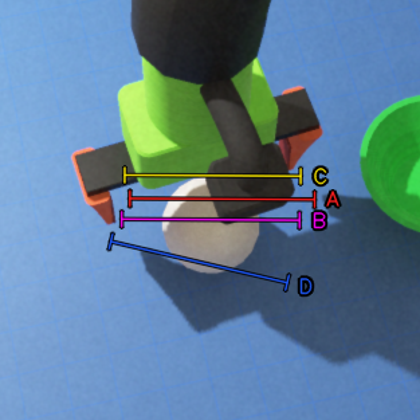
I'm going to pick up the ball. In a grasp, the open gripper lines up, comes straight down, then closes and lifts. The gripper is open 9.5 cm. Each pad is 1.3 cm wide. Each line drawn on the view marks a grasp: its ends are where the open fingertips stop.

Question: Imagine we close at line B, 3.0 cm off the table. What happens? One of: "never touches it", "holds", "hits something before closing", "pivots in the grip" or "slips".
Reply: holds
